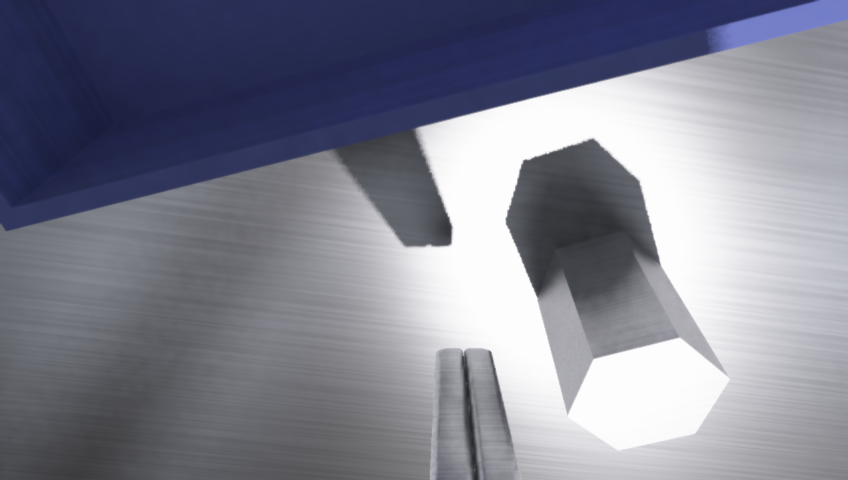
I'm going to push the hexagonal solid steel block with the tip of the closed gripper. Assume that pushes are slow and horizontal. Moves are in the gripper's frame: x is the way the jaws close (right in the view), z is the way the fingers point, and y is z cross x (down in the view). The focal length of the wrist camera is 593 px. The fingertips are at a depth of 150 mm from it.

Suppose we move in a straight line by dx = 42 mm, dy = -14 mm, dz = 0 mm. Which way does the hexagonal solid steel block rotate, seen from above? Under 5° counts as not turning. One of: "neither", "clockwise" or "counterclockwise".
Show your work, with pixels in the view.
The push goes from [463, 357] to [640, 313].
In the view, it goes mostly right.
The center of mass is at [619, 334]. Projected to the push's height, it's at [627, 352].
The push's line passes above the center of mass.
Pushing right, above the center of mass, turns it clockwise.
Answer: clockwise
